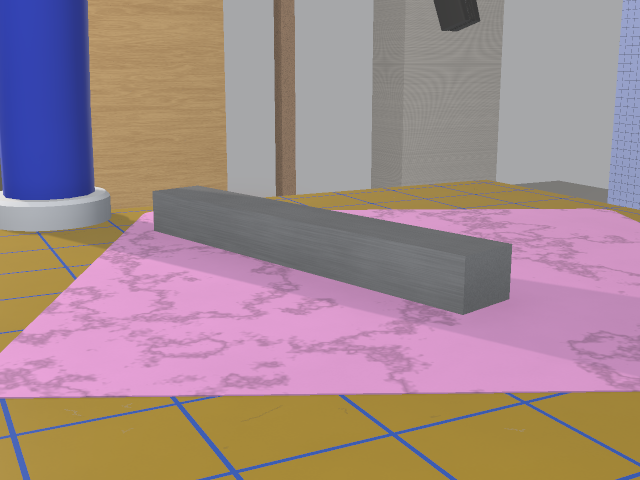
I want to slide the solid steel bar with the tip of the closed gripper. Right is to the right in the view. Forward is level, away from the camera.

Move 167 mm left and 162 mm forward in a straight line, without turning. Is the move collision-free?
Yes.
